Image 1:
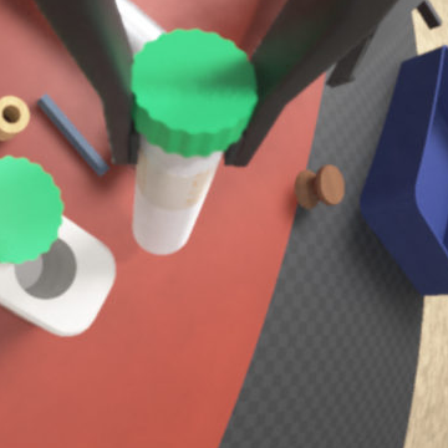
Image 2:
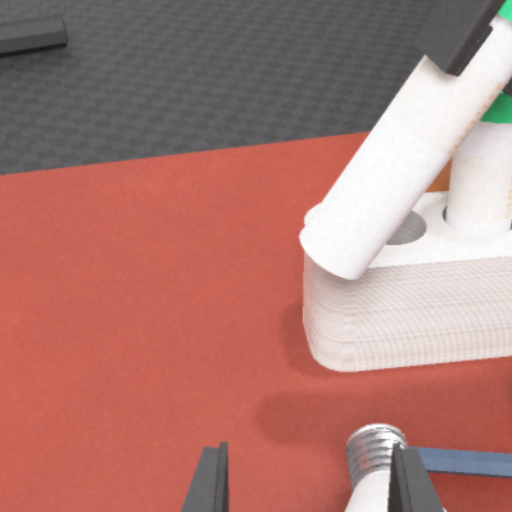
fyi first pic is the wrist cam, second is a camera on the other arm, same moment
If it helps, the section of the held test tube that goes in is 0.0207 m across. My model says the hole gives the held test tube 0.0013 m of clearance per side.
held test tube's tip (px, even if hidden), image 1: (161, 228)
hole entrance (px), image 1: (46, 267)
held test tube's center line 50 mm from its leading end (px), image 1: (175, 167)
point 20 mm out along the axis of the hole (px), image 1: (66, 269)
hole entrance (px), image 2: (390, 224)
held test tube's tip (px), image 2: (329, 256)
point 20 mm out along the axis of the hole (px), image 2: (394, 170)
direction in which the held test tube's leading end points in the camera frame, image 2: [-0.51, 0.76, 0.39]
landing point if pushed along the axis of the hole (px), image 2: (328, 293)
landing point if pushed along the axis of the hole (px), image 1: (143, 229)
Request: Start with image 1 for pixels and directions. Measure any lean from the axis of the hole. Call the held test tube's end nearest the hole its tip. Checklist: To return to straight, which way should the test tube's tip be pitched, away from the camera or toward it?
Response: The tip should be pitched 27° toward the camera.
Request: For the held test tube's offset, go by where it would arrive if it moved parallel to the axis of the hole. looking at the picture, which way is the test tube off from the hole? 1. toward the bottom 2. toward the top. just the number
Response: 2
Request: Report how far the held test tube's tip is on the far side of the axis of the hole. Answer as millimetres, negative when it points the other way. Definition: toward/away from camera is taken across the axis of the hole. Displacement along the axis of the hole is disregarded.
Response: 39
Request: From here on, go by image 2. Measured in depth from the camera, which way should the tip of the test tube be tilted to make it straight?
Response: Away from the camera
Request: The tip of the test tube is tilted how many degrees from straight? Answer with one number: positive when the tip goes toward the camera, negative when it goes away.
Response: +8°
